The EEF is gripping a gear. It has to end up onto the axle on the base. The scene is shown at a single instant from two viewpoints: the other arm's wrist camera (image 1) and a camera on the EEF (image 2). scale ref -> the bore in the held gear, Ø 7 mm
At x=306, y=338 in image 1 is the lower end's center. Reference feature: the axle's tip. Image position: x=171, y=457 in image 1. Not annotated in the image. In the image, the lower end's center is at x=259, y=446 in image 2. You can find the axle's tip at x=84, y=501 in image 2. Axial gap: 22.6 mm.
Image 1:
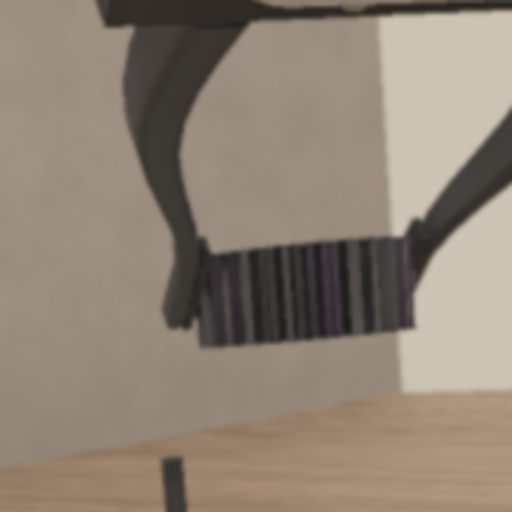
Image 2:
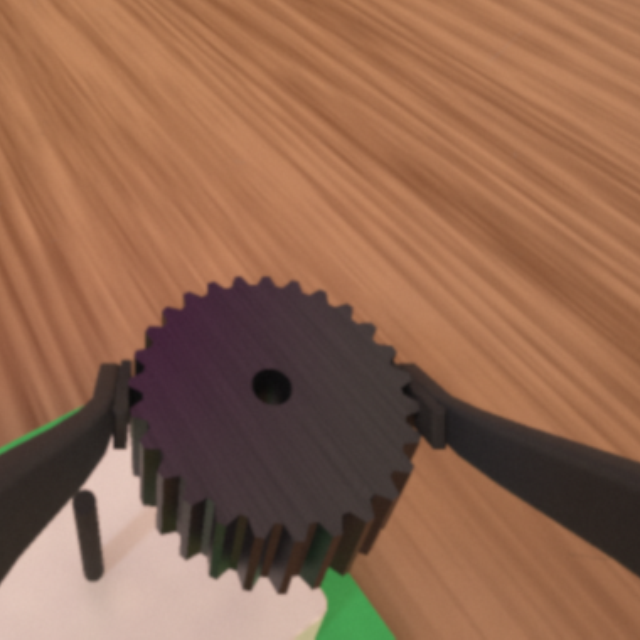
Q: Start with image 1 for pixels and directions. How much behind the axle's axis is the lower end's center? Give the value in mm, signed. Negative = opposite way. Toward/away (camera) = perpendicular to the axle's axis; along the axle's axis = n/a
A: +12

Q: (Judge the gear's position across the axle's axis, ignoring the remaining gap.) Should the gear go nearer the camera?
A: Yes

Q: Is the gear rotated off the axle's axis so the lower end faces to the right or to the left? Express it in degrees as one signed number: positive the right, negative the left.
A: -1

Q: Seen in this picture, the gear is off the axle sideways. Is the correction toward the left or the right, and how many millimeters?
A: Toward the left, 32 mm
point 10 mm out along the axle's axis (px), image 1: x=167, y=412
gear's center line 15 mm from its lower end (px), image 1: x=301, y=270
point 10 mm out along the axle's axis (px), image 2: x=80, y=478
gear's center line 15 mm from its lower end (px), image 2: x=268, y=402
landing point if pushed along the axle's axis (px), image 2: x=249, y=501
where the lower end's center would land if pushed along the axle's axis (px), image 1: x=314, y=438
